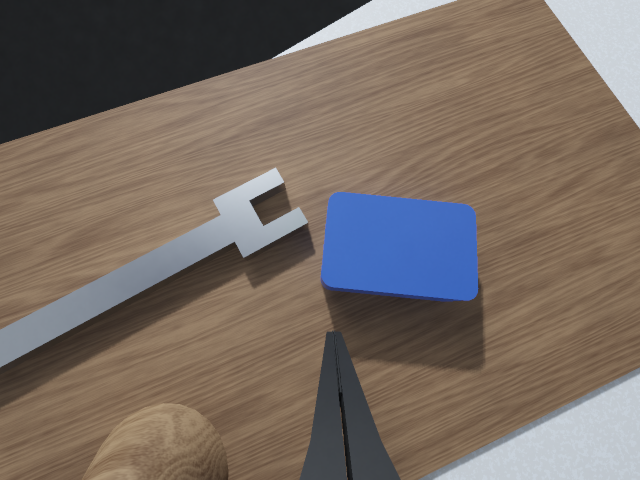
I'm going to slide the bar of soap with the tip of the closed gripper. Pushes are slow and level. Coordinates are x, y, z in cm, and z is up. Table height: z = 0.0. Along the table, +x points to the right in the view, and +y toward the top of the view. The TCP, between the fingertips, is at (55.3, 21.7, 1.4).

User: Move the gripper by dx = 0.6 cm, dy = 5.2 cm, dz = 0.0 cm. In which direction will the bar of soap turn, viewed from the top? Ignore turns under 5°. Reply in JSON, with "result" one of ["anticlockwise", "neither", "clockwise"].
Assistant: {"result": "clockwise"}

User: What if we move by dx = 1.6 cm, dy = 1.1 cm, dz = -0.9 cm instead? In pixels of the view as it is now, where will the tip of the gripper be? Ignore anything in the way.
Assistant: (360, 315)
